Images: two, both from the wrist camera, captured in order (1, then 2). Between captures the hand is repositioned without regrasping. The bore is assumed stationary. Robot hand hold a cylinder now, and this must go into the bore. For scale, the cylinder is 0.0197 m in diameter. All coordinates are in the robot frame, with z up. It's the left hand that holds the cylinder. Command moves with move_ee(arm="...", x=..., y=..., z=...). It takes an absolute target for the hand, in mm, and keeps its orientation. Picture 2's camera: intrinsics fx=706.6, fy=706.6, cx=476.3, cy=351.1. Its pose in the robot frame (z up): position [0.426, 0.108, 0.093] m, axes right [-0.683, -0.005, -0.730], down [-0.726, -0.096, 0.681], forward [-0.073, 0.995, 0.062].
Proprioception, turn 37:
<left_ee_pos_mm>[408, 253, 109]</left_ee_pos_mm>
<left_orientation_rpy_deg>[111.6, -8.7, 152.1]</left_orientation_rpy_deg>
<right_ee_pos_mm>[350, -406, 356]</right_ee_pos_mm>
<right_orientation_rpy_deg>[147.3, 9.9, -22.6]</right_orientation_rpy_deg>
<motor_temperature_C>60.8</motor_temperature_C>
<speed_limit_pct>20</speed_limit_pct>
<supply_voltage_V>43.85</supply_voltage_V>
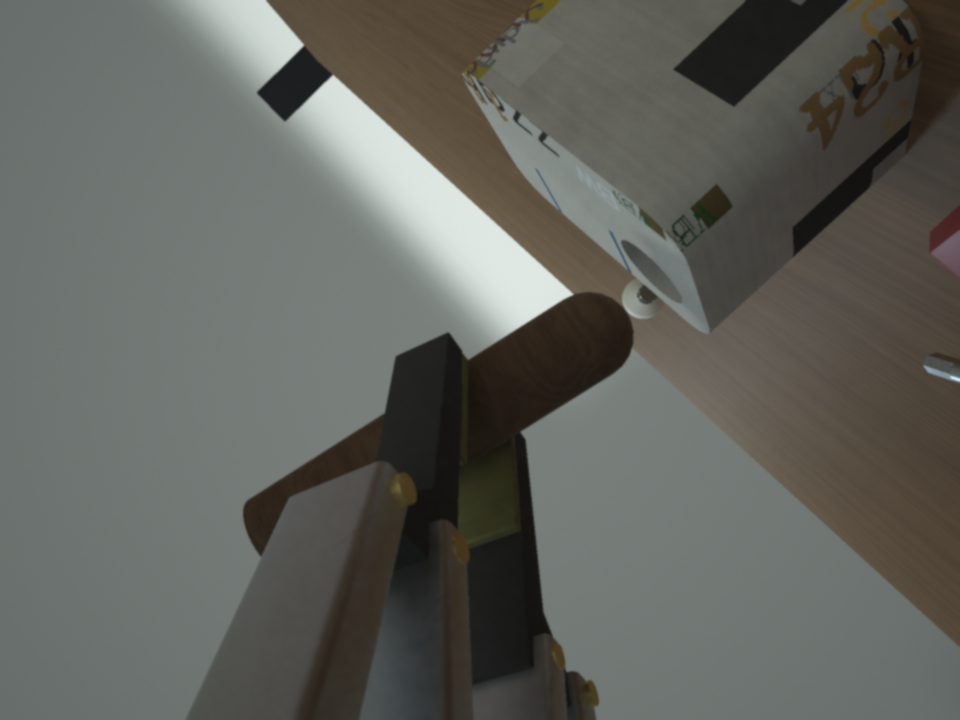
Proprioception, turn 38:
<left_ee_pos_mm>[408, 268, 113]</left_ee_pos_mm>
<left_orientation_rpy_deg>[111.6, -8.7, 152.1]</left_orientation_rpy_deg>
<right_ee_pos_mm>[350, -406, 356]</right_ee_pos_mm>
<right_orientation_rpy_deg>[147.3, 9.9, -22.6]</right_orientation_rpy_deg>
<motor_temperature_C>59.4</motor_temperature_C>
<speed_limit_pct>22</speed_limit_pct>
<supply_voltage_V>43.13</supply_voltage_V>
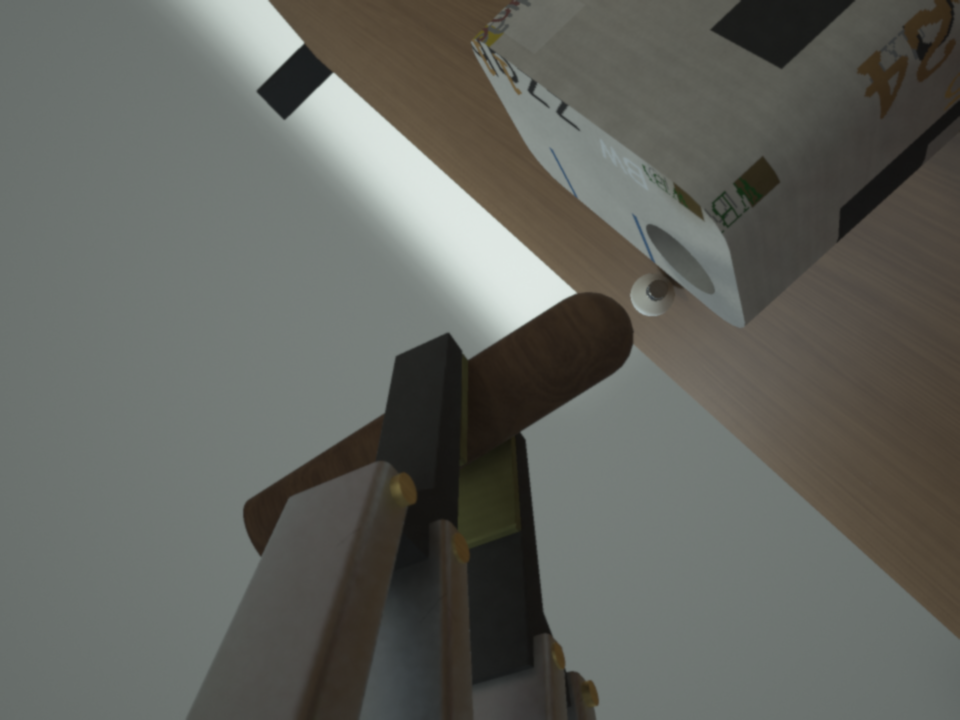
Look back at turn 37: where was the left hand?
[408, 253, 109]
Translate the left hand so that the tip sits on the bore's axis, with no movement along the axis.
move_ee(arm="left", x=410, y=263, z=113)
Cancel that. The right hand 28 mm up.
move_ee(arm="right", x=350, y=-406, z=384)
